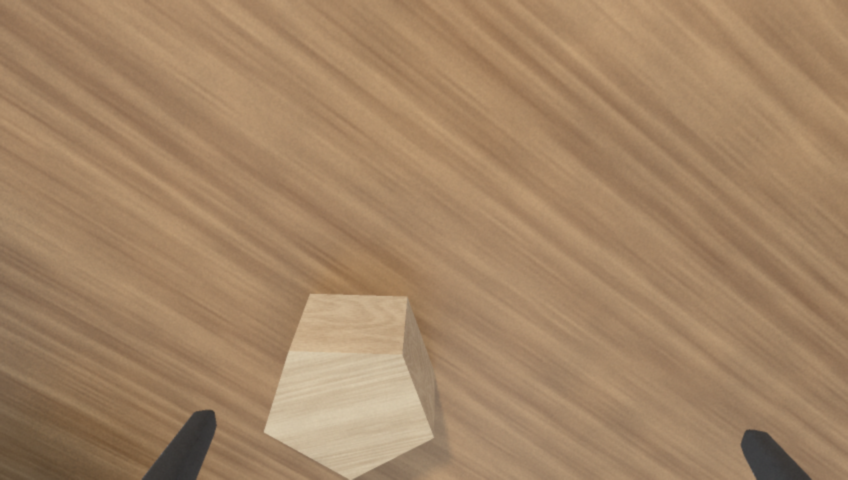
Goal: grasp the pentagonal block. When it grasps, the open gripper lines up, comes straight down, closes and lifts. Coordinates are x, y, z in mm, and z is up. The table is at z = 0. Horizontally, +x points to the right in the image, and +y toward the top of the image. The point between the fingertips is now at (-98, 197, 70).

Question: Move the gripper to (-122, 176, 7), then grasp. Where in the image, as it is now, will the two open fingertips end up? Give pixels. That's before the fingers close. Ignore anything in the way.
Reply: (214, 322) and (538, 334)

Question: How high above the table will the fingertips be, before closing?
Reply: 7 mm

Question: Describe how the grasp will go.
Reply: It's held firmly, and lifts cleanly.
